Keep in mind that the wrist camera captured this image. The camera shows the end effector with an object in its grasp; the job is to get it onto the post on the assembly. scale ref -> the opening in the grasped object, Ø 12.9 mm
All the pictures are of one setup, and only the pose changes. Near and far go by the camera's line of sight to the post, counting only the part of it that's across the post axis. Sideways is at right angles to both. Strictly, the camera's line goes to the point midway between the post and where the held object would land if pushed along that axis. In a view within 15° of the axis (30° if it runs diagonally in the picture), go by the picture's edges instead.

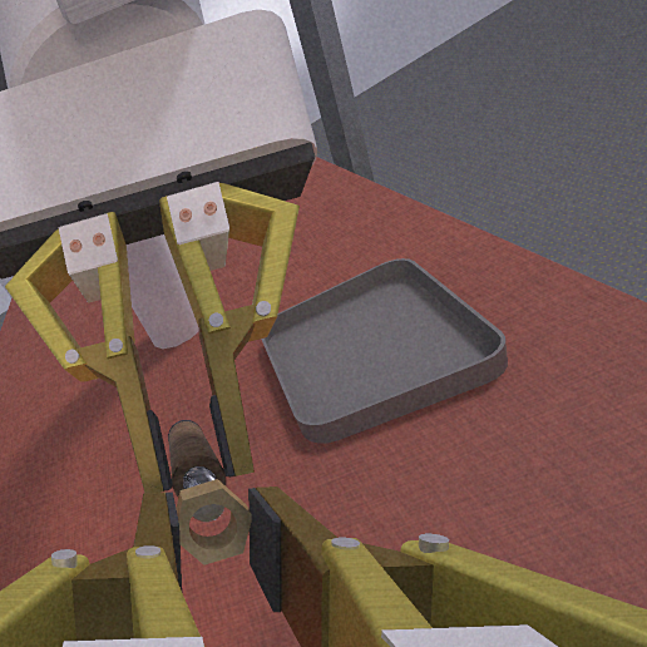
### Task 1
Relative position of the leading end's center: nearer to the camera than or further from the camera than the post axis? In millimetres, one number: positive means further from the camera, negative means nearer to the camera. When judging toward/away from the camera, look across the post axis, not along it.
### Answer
1
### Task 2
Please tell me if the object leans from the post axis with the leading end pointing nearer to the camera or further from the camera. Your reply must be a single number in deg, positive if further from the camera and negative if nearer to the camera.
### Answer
-1.3

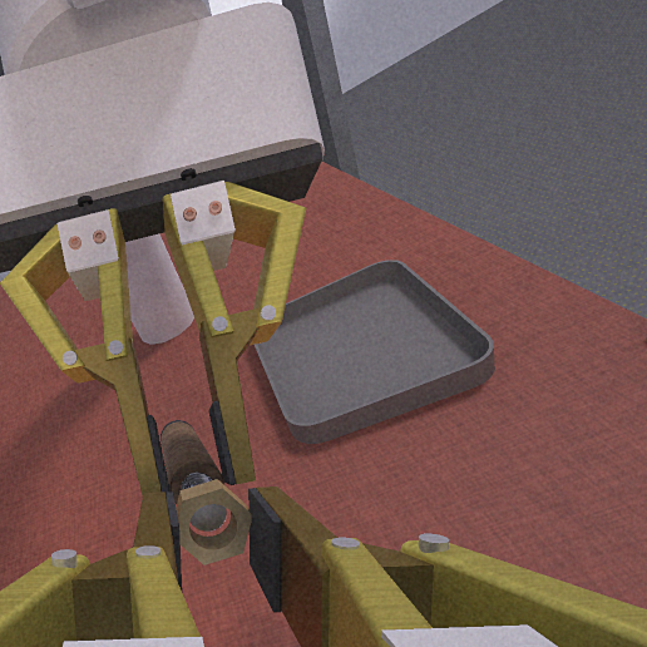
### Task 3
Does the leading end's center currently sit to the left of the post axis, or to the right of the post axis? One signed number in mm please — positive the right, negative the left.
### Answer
0
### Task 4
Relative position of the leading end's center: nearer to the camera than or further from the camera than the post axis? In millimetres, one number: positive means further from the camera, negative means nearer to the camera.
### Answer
0
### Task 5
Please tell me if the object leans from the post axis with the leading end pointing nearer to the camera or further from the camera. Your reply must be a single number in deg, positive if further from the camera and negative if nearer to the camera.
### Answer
0.0

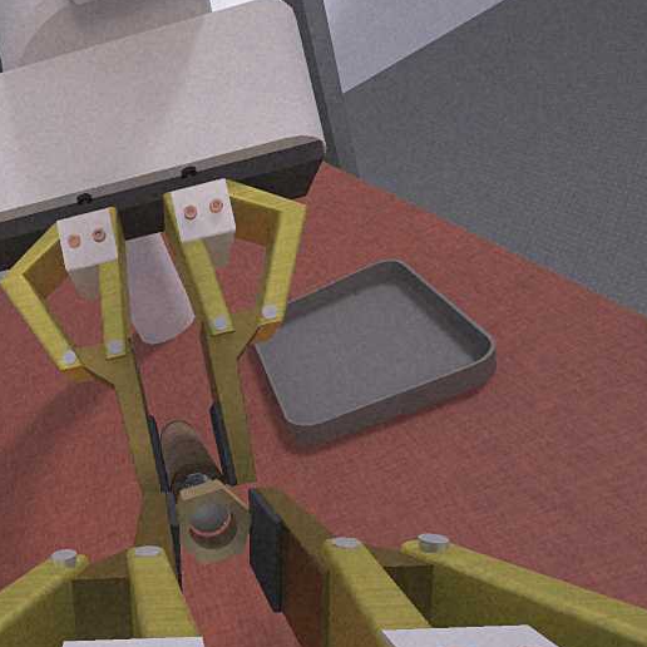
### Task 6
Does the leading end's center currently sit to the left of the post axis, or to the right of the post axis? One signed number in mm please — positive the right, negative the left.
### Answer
0
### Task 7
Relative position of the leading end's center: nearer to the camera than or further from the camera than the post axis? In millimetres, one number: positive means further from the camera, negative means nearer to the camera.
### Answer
0
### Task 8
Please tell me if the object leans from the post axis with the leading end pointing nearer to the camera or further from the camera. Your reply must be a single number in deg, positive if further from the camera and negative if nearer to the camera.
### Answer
0.0

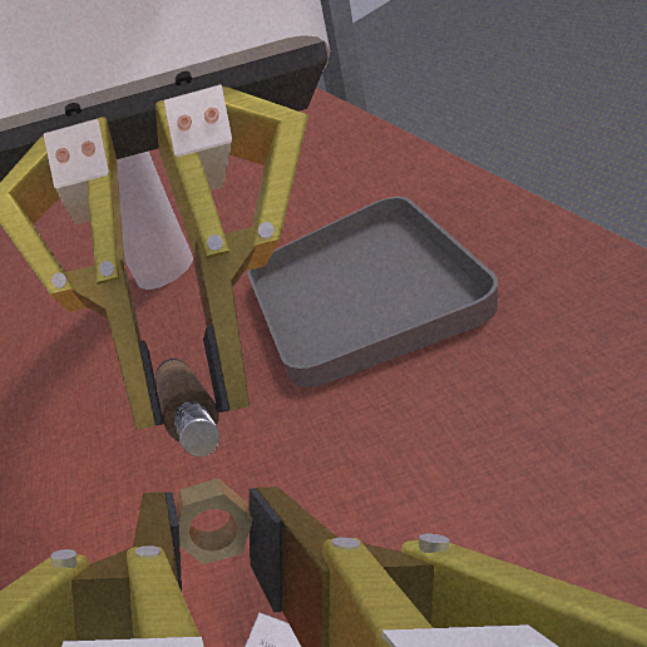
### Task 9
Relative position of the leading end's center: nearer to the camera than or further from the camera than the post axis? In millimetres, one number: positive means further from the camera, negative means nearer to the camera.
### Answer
20
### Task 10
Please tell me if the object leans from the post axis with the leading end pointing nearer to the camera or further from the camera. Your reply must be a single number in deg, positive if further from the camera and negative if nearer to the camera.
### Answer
-5.2

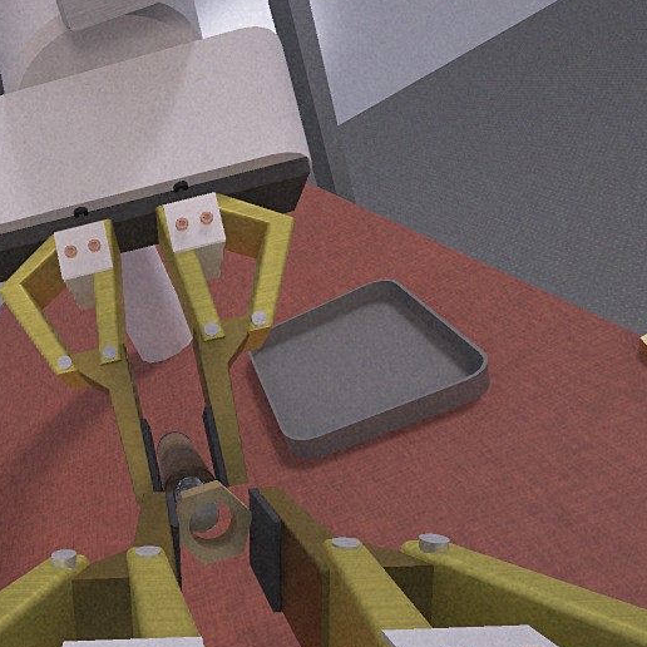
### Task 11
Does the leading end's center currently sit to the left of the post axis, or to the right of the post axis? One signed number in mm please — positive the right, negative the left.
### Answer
2
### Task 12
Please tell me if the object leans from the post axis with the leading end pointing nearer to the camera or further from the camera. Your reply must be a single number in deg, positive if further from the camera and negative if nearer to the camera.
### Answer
2.6

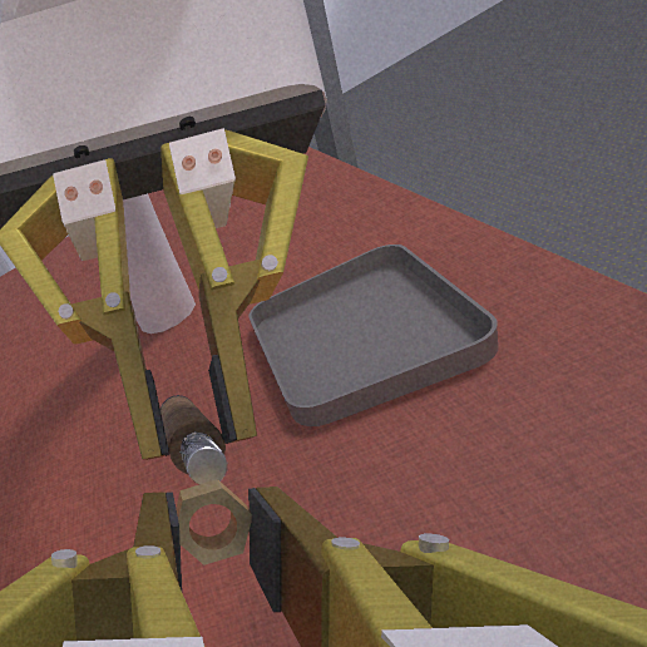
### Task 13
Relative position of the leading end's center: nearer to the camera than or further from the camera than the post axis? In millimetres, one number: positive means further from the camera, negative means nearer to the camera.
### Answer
13
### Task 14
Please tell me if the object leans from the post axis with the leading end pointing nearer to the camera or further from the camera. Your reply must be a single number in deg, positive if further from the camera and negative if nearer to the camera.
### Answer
0.0

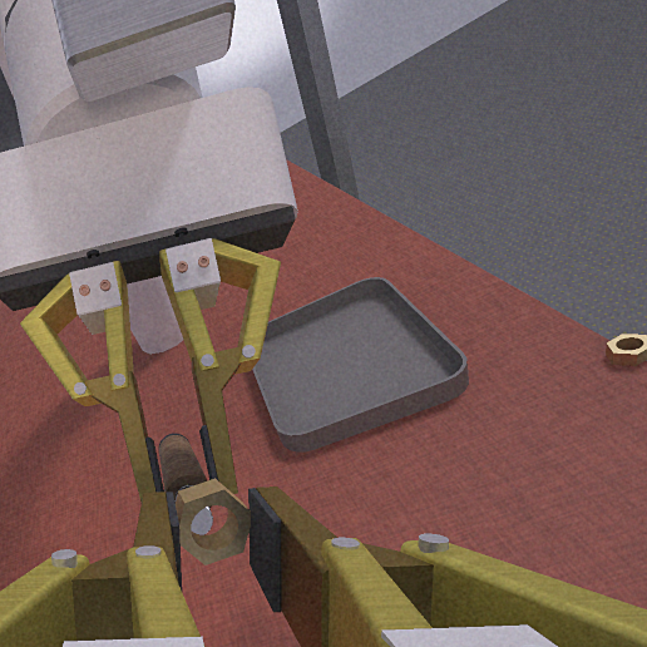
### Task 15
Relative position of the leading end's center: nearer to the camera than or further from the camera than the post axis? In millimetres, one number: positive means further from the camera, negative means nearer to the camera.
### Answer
-11
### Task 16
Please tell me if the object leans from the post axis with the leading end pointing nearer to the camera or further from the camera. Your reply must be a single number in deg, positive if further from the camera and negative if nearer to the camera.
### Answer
-4.8

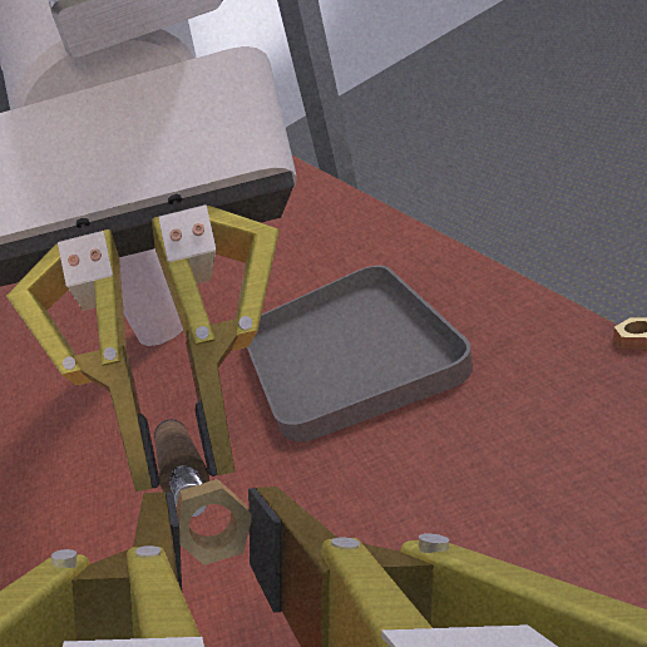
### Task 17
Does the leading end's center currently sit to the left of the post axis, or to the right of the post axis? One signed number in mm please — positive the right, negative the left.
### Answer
4
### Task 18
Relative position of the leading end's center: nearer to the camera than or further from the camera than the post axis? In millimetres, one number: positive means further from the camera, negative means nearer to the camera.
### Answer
-1
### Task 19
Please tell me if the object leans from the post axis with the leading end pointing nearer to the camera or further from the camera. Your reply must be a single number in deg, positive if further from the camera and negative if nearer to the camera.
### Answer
0.0
